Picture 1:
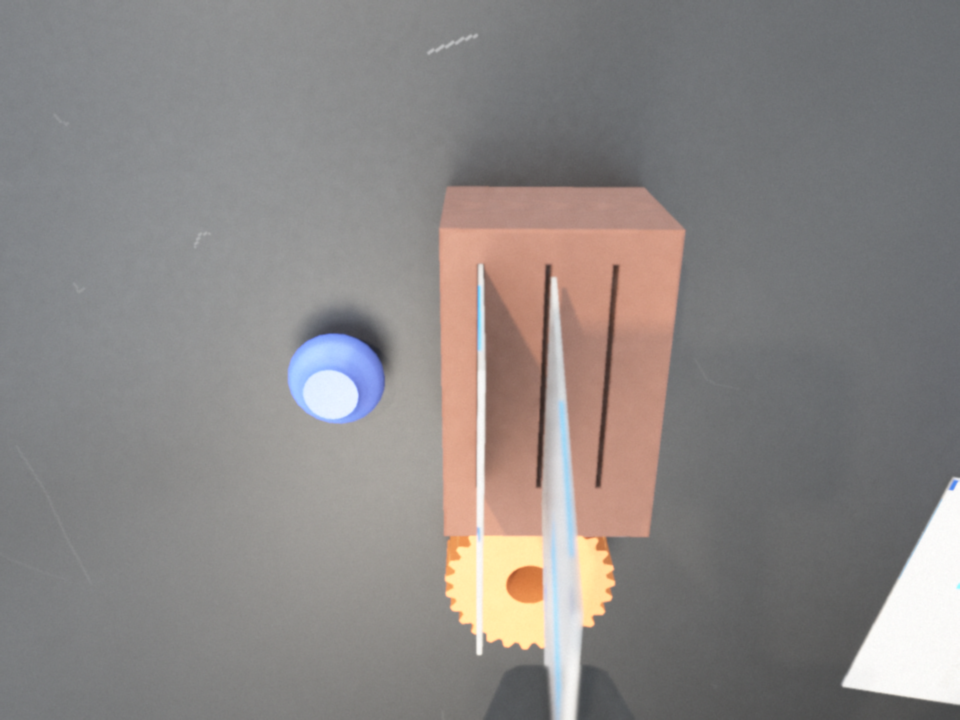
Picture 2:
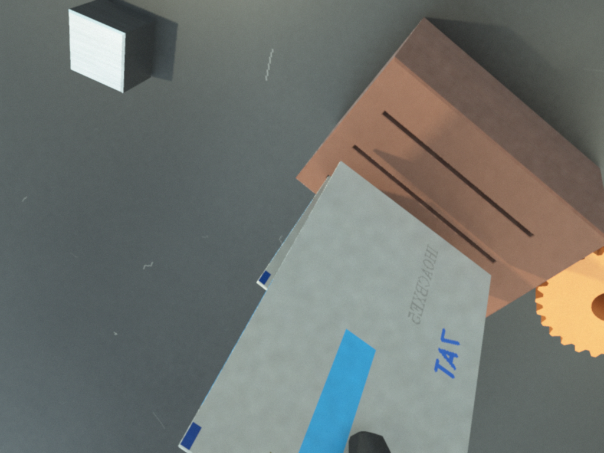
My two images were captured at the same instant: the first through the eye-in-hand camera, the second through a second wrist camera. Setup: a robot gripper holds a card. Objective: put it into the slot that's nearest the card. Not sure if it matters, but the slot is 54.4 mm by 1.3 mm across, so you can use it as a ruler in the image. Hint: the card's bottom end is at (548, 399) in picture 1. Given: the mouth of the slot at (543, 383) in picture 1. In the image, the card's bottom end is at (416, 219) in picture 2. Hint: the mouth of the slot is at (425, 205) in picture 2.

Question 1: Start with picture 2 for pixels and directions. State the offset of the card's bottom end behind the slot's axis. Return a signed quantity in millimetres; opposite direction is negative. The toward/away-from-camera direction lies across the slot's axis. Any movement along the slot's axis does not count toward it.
-0.7
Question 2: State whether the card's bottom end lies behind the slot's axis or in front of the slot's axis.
in front
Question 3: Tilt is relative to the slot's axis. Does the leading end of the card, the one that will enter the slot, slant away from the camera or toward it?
toward
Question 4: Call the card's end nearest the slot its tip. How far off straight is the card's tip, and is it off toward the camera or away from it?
4°, toward the camera
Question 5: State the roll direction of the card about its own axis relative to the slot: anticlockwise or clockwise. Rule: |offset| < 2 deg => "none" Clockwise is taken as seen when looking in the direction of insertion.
none
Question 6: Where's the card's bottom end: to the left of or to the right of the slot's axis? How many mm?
left, 0.9 mm
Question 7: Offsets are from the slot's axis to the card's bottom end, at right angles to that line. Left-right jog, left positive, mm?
-0.9 mm
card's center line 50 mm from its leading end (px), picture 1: (554, 566)
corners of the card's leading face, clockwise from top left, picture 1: (551, 284), (555, 284), (545, 498), (541, 498)
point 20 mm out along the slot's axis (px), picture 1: (551, 428)
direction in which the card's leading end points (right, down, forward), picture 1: [0.06, -0.46, 0.89]
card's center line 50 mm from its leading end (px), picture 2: (371, 361)
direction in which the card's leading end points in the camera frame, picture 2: [0.35, -0.61, 0.71]
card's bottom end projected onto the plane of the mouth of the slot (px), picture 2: (422, 202)
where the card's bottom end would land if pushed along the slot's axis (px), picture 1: (544, 379)
